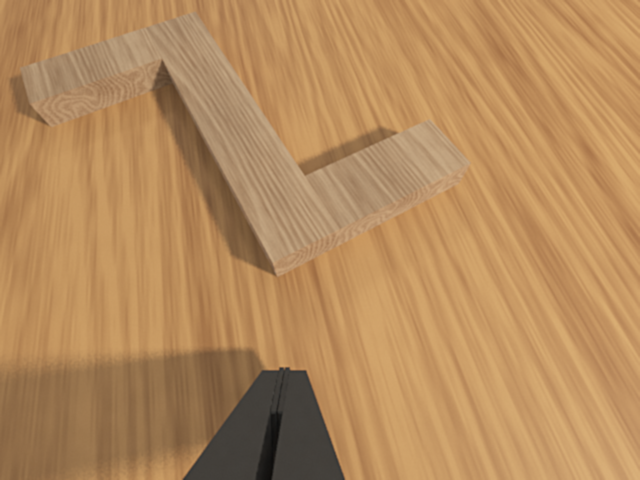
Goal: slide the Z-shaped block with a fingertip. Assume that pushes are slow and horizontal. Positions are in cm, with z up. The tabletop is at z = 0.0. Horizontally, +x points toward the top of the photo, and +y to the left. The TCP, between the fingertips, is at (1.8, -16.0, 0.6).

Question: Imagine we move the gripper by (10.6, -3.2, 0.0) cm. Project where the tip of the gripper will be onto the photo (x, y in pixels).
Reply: (375, 110)

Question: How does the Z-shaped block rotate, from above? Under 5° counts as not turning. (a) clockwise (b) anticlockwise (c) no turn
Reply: b

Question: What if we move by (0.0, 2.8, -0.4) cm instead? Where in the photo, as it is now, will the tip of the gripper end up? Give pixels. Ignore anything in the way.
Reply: (189, 395)
